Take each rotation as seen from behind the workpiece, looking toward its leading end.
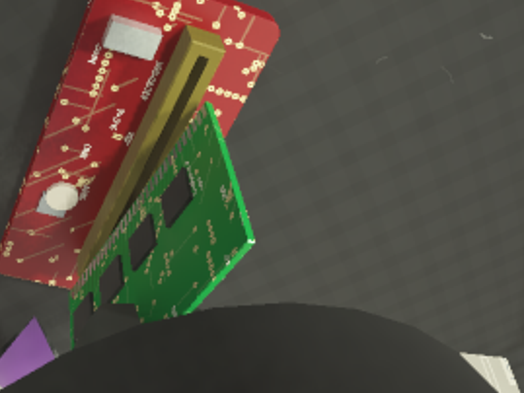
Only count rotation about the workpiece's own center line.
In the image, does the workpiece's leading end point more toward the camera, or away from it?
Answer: Away

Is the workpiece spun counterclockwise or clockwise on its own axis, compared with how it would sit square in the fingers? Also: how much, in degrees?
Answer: Clockwise, 23°

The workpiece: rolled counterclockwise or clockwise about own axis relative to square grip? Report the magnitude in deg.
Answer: Clockwise, 23°
